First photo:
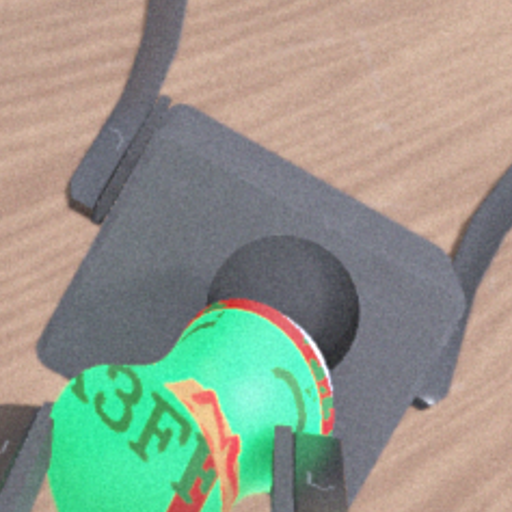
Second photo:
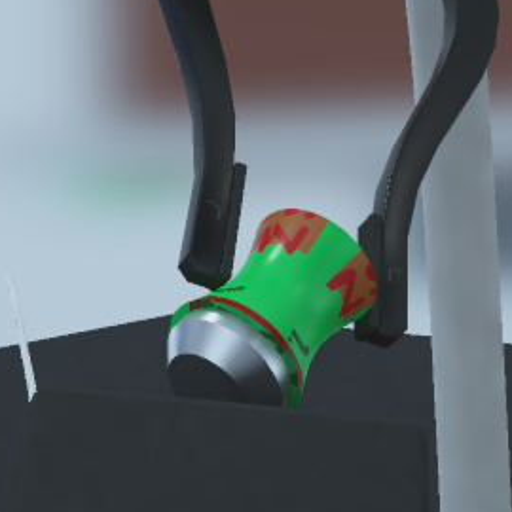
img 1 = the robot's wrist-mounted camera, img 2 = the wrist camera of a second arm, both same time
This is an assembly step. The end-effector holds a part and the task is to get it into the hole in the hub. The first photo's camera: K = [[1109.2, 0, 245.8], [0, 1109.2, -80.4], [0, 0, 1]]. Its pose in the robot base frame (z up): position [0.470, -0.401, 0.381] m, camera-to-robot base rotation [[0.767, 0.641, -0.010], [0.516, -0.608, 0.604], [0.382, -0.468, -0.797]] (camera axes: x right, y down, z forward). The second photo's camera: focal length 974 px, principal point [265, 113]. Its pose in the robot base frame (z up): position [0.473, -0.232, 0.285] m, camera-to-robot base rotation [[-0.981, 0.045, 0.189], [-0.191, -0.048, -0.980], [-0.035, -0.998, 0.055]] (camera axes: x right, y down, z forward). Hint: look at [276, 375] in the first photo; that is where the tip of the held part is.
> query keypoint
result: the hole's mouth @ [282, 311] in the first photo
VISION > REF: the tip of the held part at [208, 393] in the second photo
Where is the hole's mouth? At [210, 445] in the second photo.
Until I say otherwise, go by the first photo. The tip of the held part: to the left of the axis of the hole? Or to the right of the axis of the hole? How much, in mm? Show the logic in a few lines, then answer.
Tip at [276, 375], hole at [282, 311]
Gap along the axis ≈ 8.5 mm
Pushed straight in, it lands at [277, 345]
Its miss has a component of 4.4 px to the left
Scale that way ≈ 8.19 px/mm
Offset = 4.4 / 8.19 = 0.5 mm
Answer: left, 0.5 mm
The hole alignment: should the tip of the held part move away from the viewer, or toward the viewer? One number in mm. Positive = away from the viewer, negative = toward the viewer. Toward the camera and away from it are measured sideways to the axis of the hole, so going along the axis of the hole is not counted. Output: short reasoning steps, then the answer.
The first photo: tip at [276, 375], hole at [282, 311]
The second photo: tip at [208, 393], hole at [210, 445]
Let g be the gap along the axis, d the offset away from the first photo's camera, and s the offset to the right in the first photo
s ≈ -0.5 mm
In the first photo it looks 7.0 mm out along the axis: 0.36 g + 0.93 d = 7.0
In the second photo it looks 6.2 mm out along the axis: 0.92 g - 0.37 d + 0.15 s = 6.2
Solving: g = 8.5 mm, d = 4.2 mm
Answer: -4.2
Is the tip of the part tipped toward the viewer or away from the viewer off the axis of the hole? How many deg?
away, 2 degrees
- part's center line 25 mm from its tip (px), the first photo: [146, 465]
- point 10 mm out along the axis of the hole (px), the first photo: [282, 345]
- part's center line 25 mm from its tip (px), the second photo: [304, 278]
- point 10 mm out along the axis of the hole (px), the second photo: [220, 368]
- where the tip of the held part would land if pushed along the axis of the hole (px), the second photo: [198, 457]
